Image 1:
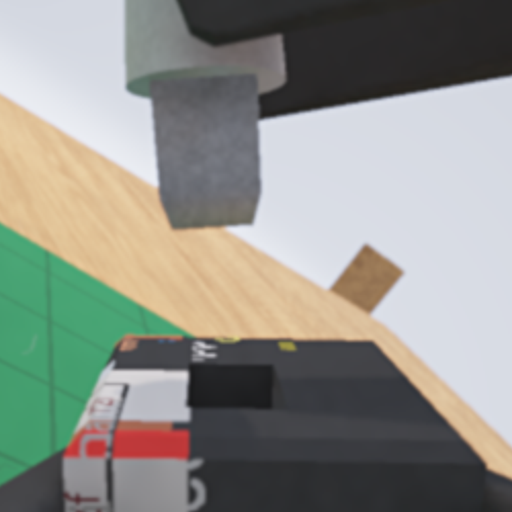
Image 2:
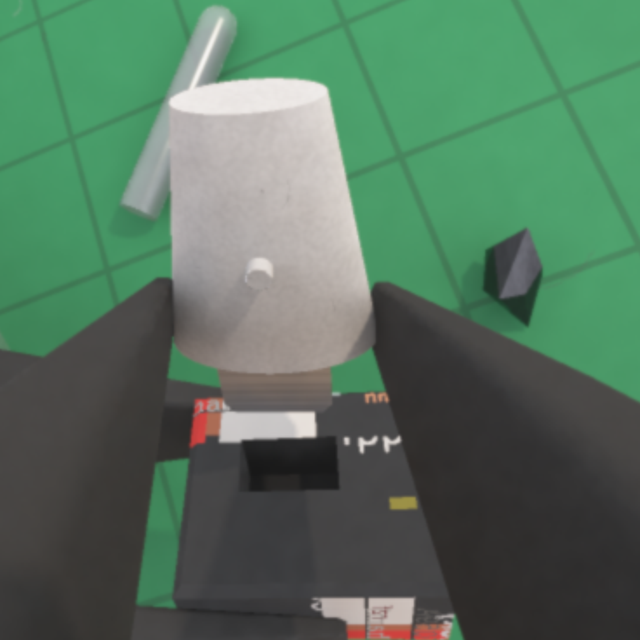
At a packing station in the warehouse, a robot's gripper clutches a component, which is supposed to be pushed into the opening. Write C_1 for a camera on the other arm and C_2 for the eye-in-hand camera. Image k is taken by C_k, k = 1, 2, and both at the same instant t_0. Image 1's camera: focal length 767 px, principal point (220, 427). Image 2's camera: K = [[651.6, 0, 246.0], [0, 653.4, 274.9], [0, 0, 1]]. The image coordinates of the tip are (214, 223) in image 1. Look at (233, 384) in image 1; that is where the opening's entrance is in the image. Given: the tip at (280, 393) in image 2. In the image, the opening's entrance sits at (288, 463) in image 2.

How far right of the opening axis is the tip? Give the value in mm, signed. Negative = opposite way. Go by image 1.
-3

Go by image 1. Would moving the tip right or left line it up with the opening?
right

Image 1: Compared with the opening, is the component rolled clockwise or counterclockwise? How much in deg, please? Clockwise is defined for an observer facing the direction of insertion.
2.0° clockwise

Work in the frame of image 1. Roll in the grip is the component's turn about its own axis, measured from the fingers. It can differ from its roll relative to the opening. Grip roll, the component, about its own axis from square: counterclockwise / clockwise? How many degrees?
5.8° clockwise

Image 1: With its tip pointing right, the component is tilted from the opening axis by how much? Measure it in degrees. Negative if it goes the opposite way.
4.8

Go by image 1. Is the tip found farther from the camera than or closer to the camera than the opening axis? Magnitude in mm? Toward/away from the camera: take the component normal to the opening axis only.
0 mm

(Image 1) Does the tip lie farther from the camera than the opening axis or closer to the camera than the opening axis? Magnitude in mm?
0 mm

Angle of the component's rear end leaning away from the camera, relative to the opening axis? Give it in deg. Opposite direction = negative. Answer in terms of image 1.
1.1

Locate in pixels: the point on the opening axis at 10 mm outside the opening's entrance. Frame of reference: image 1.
(236, 294)

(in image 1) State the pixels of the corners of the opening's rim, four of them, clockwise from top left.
(188, 363), (273, 365), (289, 409), (185, 407)

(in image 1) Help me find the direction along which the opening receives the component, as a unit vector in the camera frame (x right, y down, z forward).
[-0.02, 0.94, 0.33]

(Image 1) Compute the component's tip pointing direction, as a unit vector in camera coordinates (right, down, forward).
[0.06, 0.95, 0.31]

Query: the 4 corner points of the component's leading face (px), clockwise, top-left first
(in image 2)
(241, 375), (322, 374), (322, 412), (236, 412)

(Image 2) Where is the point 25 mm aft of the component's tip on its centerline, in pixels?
(266, 272)

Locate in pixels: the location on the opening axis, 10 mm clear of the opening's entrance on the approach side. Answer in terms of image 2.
(282, 431)

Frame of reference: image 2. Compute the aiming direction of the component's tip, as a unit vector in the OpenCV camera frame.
[0.11, 0.78, 0.62]

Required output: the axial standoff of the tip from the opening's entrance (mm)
17

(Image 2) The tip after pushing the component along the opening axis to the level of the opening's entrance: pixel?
(289, 450)

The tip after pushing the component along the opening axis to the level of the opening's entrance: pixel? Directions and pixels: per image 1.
(210, 383)

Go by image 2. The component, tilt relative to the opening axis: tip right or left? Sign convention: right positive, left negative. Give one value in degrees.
-1.9

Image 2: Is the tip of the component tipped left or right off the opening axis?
left

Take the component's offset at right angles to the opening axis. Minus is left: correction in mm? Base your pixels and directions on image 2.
-1 mm

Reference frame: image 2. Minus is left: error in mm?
1 mm
